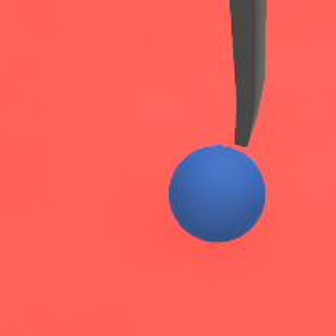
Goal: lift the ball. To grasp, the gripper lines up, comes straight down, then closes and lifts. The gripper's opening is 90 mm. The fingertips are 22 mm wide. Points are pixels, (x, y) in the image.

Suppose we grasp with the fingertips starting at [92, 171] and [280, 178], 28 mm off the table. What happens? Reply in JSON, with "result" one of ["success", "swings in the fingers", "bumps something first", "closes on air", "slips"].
{"result": "success"}
